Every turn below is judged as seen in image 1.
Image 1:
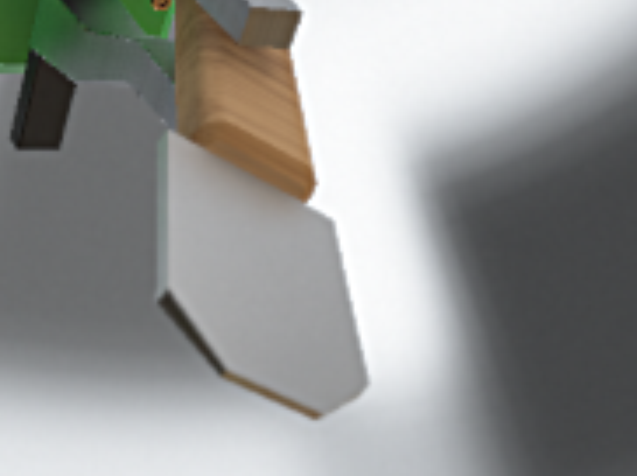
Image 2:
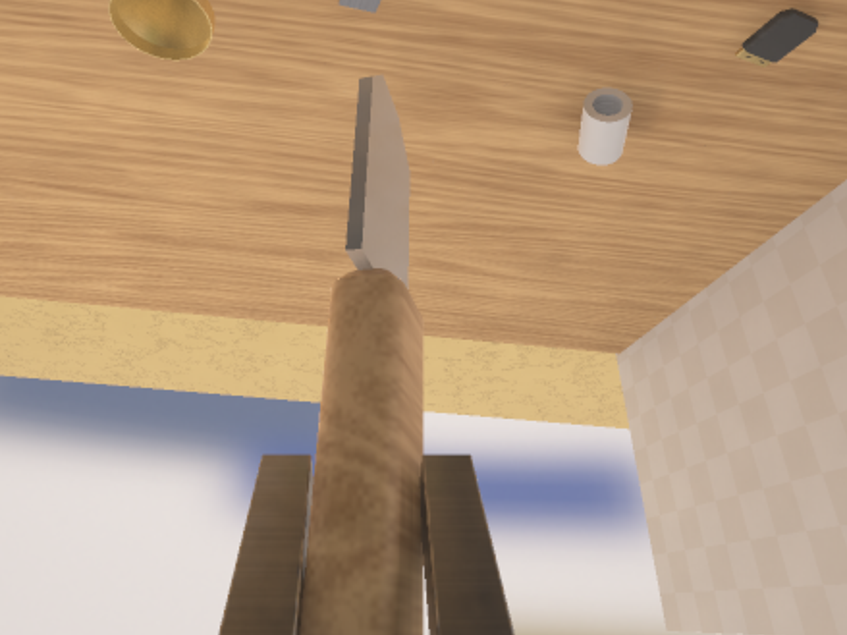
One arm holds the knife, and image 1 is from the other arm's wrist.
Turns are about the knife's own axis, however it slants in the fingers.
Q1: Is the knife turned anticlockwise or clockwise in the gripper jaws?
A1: Clockwise
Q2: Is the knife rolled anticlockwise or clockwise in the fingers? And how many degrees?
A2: 16.3 deg clockwise
